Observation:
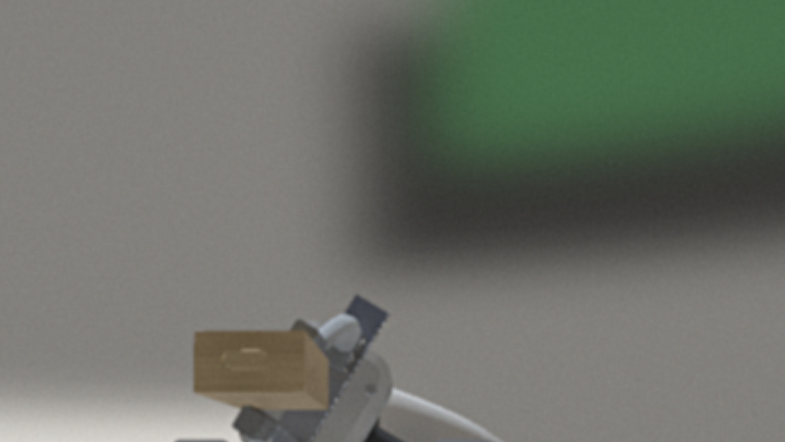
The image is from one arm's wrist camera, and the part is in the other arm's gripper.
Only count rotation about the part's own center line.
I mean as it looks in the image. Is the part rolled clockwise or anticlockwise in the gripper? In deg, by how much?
anticlockwise, 31.6°

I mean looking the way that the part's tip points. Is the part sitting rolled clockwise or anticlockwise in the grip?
clockwise

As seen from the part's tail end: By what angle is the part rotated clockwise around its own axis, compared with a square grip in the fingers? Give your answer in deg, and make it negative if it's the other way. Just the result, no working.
+31.6
